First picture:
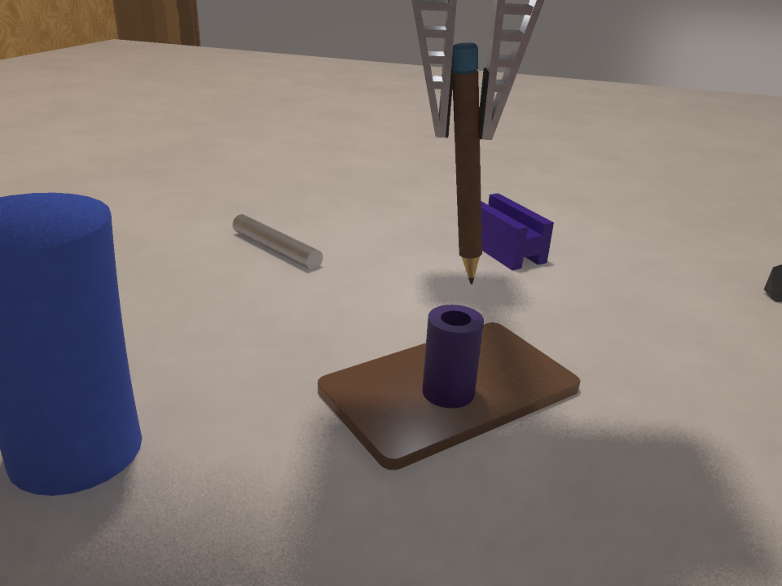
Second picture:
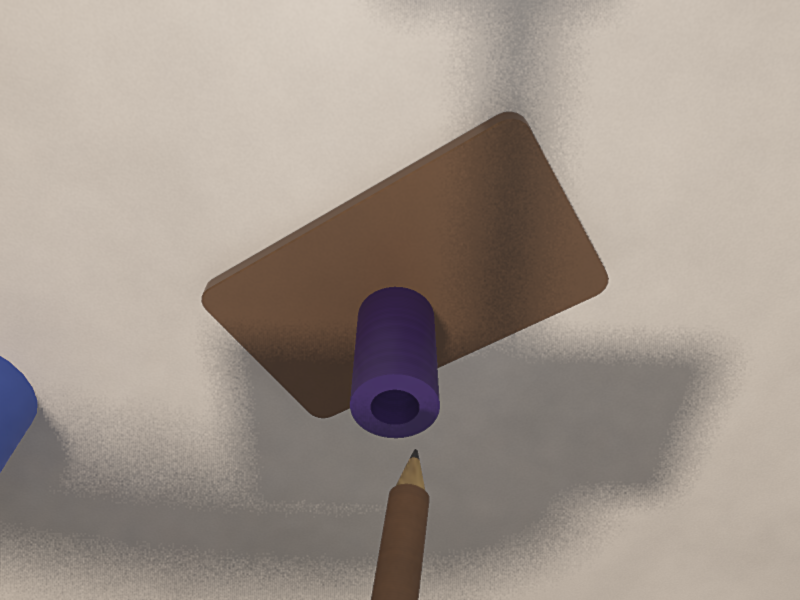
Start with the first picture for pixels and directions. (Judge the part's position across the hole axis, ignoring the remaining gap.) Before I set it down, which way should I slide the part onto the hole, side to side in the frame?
Left
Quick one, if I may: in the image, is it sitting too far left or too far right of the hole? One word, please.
right
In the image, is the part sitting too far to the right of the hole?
Yes
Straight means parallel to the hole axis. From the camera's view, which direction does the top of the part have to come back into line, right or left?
Right
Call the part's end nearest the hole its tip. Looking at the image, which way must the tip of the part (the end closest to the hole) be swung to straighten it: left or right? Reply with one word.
left
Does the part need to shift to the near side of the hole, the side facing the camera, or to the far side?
near
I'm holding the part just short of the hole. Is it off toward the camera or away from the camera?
It's off away from the camera.
